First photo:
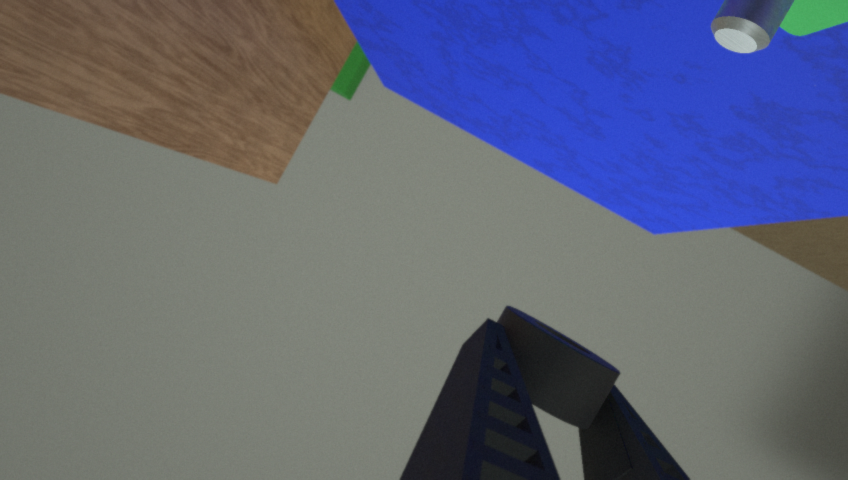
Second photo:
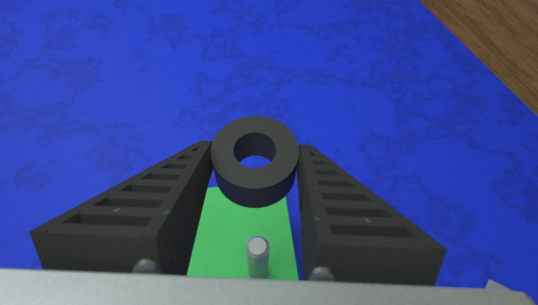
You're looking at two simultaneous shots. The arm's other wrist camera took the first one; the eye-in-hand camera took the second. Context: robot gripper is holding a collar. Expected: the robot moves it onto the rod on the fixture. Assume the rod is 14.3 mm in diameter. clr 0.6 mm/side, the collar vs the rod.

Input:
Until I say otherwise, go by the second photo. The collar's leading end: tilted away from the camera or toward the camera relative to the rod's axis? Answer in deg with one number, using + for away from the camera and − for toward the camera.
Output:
0

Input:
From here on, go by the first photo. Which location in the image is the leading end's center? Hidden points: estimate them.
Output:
(562, 337)

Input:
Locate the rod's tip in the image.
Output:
(735, 41)

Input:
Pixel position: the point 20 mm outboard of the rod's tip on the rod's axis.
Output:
(694, 112)

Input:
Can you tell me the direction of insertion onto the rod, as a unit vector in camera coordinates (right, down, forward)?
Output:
[0.49, -0.87, -0.03]

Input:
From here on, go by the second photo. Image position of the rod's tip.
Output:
(257, 245)

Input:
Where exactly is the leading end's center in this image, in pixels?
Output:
(255, 171)

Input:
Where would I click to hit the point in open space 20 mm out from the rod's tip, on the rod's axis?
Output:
(256, 233)

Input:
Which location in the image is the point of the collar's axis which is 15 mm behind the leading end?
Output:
(254, 150)

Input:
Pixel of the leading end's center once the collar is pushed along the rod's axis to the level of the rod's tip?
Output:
(258, 246)

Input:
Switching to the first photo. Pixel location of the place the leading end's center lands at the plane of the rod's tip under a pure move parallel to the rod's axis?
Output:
(735, 40)
